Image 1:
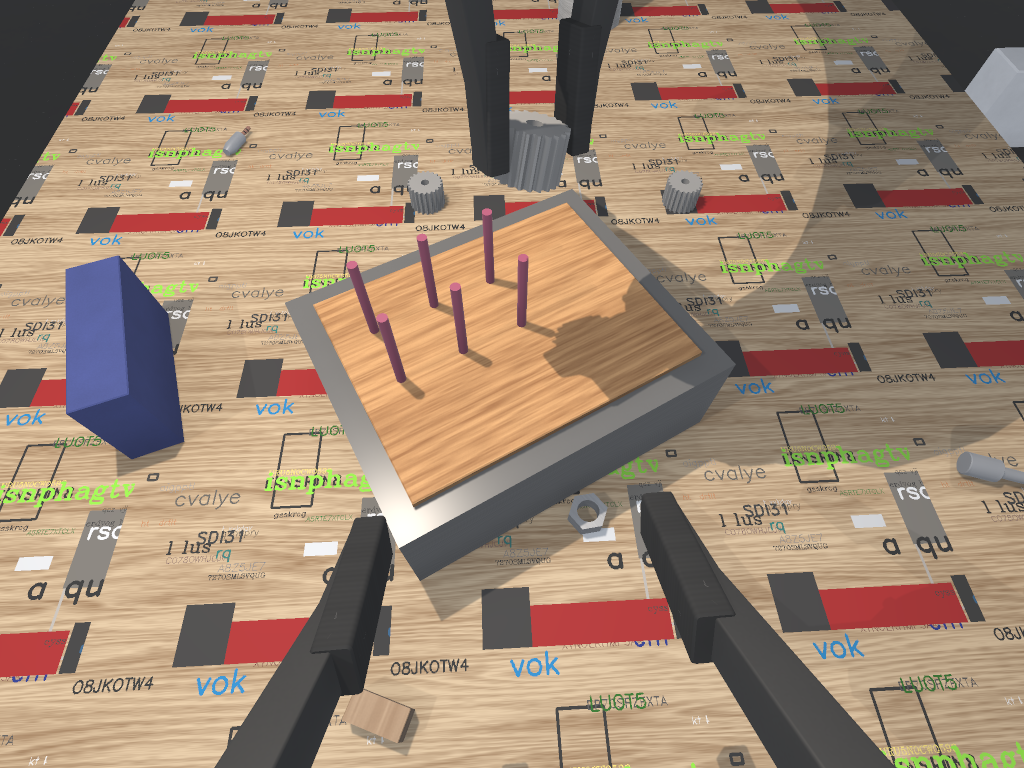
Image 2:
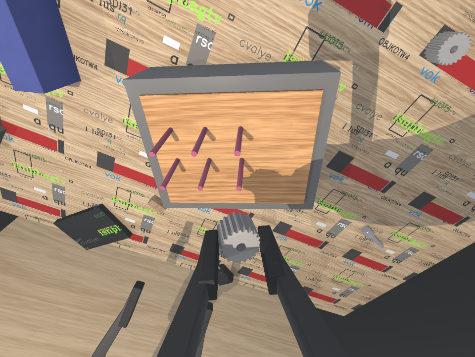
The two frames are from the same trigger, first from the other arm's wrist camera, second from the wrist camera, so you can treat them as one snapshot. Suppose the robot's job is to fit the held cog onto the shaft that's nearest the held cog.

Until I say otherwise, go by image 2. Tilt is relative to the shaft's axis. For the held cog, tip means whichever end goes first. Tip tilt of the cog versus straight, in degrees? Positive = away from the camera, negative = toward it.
+11.6°
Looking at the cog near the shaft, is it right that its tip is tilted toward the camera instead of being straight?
No
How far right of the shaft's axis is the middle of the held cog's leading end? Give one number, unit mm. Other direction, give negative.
-0.2
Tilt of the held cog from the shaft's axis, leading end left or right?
Left
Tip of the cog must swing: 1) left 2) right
2
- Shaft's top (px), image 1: (523, 257)
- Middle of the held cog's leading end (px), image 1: (525, 177)
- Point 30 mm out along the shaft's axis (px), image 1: (524, 206)
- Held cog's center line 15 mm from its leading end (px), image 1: (532, 138)
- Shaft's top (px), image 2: (239, 188)
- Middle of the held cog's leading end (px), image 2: (235, 227)
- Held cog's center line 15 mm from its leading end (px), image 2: (239, 241)
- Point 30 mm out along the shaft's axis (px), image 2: (236, 212)
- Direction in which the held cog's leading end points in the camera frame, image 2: [-0.20, -0.42, 0.88]
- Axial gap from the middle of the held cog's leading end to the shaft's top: 45.4 mm
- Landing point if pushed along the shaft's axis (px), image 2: (238, 189)
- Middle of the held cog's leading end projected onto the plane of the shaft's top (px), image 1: (523, 258)
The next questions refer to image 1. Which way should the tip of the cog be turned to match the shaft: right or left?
Right
